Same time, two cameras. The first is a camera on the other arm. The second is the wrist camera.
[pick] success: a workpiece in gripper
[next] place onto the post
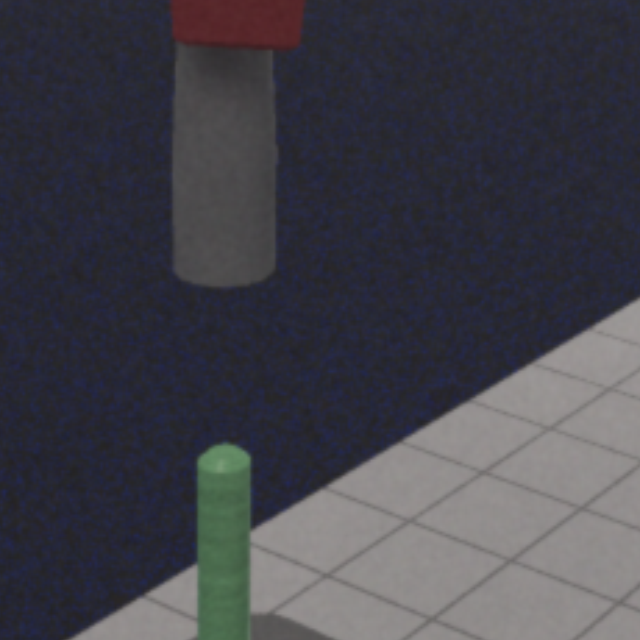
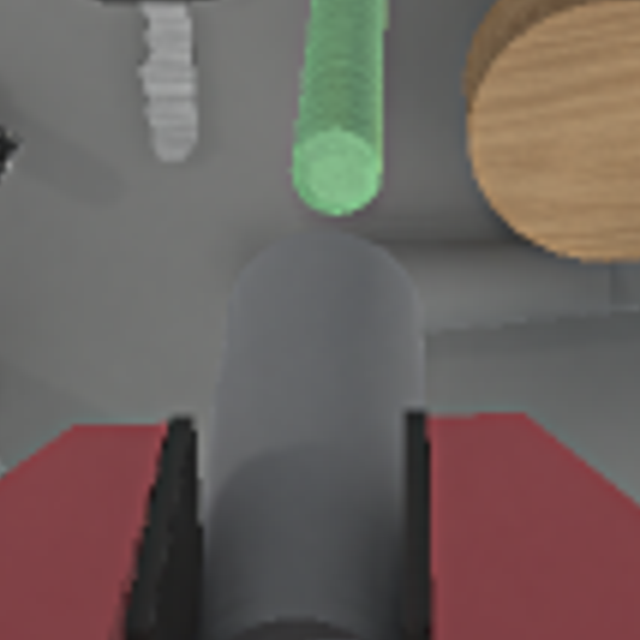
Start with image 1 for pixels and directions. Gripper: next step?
It's lined up and straight, so push it straight on.
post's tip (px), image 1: (224, 451)
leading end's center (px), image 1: (224, 269)
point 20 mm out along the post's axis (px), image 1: (224, 315)
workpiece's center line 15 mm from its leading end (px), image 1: (224, 161)
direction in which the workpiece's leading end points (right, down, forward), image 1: [-0.06, 0.96, 0.26]
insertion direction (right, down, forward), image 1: [-0.07, 0.96, 0.26]
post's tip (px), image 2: (335, 178)
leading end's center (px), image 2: (325, 319)
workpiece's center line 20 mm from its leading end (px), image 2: (315, 458)
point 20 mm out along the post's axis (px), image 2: (328, 280)
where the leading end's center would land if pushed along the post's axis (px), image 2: (335, 178)
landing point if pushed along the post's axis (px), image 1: (224, 451)

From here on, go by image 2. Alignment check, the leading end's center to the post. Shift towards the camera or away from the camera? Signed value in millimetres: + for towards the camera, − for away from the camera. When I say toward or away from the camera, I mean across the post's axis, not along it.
0.0

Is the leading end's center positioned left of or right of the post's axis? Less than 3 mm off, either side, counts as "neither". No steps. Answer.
neither
